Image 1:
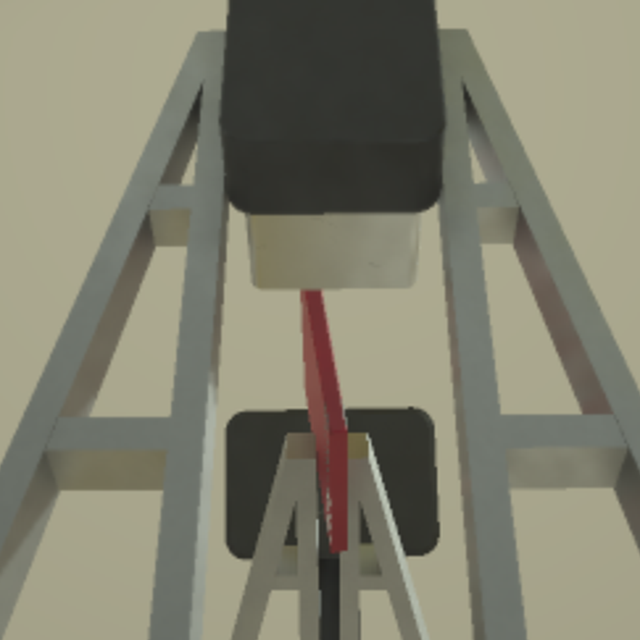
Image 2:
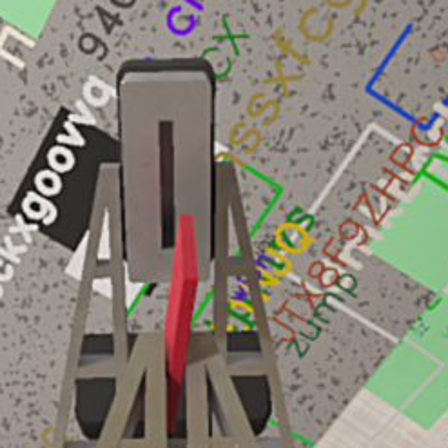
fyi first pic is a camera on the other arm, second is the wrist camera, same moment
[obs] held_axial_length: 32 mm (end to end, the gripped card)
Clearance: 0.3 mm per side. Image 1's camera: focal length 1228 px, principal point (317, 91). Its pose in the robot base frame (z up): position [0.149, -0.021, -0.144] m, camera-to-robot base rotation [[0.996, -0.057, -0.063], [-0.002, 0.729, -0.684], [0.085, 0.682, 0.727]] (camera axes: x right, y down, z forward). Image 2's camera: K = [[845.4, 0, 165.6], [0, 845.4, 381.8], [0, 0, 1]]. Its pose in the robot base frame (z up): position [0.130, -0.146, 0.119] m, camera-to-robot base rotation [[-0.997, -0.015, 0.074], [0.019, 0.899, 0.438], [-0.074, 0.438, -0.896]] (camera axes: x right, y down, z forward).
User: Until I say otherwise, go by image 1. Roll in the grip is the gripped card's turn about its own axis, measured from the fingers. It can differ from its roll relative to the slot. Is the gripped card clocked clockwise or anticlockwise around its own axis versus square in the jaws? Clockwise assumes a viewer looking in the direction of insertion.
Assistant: clockwise
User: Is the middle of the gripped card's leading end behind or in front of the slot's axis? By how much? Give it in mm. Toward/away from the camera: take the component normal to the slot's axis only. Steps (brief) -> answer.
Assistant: Image 1: leading end at (322, 338), slot at (332, 143)
Image 2: leading end at (176, 281), slot at (167, 187)
Let g be the gap along the axis, d the offset away from image 1's camera, and s the offset to the right in image 1
s ≈ -1.6 mm
In image 1 it looks 22.7 mm out along the axis: 0.66 g - 0.75 d - 0.01 s = 22.7
In image 2 it looks 16.0 mm out along the axis: 0.23 g - 0.97 d + 0.02 s = 16.0
Solving: g = 21.3 mm, d = -11.5 mm
Answer: in front, 11.5 mm
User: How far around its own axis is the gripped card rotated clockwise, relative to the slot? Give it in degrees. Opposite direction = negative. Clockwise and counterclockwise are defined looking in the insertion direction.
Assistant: 9
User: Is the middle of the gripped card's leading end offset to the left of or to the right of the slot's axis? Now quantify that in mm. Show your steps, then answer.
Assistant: Leading end at (322, 338), slot at (332, 143)
Gap along the axis ≈ 21.5 mm
Pushed straight in, it lands at (319, 226)
Its miss has a component of 14.6 px to the left
Scale that way ≈ 9.38 px/mm
Offset = 14.6 / 9.38 = 1.6 mm
Answer: left, 1.6 mm
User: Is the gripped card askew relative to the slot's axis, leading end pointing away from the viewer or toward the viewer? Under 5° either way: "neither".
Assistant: neither
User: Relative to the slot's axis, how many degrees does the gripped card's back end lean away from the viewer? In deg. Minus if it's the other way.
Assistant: 0
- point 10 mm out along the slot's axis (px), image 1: (333, 200)
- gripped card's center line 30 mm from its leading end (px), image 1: (324, 459)
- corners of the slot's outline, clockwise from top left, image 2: (158, 120), (173, 120), (175, 249), (161, 249)
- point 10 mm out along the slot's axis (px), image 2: (167, 200)
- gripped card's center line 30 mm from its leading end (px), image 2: (178, 353)
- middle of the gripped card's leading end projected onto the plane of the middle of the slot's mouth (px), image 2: (175, 244)
